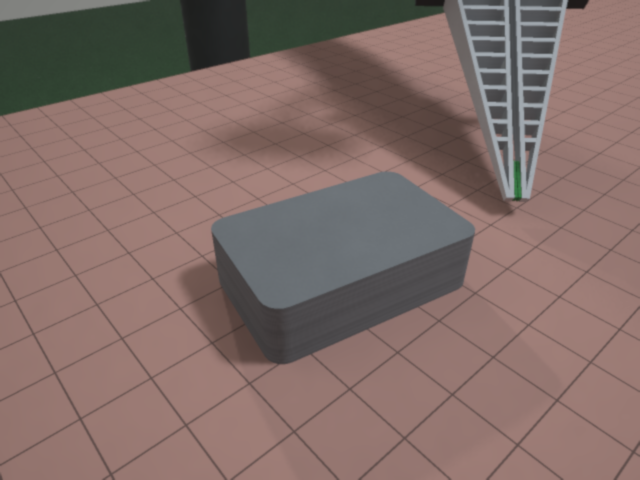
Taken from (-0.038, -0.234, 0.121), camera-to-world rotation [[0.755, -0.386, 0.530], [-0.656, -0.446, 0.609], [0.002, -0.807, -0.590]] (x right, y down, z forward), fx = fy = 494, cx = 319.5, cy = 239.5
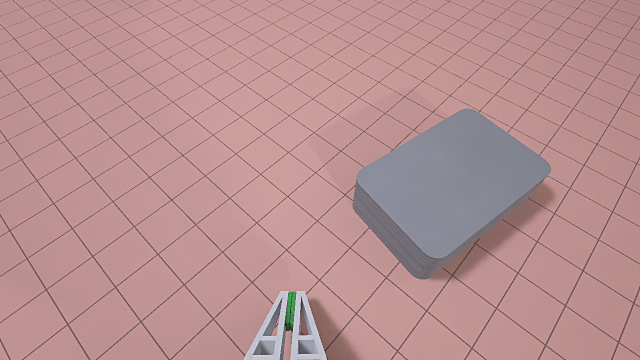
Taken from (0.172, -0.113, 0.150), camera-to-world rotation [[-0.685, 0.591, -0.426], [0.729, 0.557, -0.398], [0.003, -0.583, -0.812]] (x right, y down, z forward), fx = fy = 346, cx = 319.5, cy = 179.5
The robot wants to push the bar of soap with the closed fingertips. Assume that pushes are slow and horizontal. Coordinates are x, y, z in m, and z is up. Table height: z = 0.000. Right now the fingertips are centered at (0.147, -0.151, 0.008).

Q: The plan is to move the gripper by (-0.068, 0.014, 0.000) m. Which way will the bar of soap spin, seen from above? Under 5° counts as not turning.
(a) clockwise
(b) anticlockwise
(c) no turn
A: c

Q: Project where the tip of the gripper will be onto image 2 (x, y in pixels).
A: (416, 211)

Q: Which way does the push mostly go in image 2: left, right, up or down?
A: right

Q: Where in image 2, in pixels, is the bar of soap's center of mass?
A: (447, 186)

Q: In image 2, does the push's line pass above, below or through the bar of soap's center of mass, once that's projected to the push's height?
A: Through it

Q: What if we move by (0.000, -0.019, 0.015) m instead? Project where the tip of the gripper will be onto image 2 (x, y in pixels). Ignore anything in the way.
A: (257, 250)

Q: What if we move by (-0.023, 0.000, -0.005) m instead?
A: (330, 261)

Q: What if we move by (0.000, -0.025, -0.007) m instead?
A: (255, 262)
